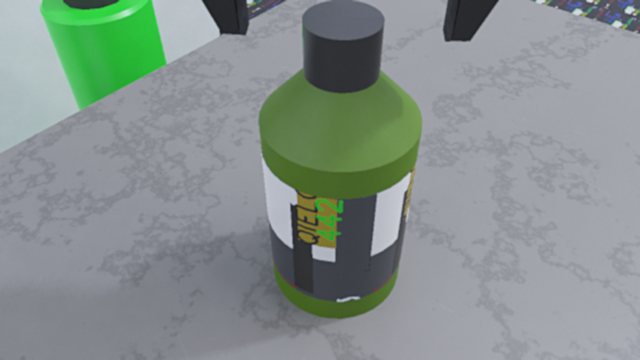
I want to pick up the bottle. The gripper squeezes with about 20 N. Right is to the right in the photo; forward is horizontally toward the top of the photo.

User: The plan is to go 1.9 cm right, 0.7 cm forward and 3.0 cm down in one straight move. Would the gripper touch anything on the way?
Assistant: Yes
